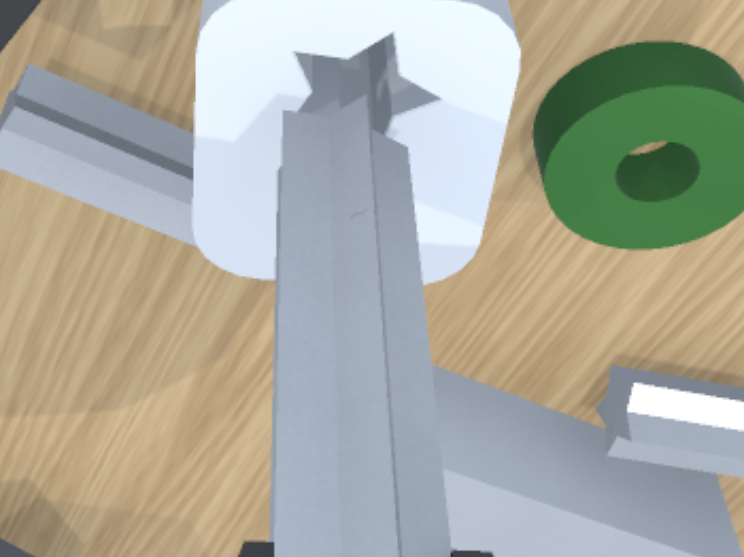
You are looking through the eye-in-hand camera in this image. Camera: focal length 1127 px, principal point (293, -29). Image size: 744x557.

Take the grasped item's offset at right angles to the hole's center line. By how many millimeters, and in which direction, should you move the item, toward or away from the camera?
4.8 mm toward the camera

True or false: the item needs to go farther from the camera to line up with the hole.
False

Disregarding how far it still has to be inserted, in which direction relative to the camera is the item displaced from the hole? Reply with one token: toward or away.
away

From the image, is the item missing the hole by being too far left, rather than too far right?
Yes

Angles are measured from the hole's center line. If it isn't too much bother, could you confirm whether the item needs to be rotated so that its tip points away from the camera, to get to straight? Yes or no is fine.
Yes
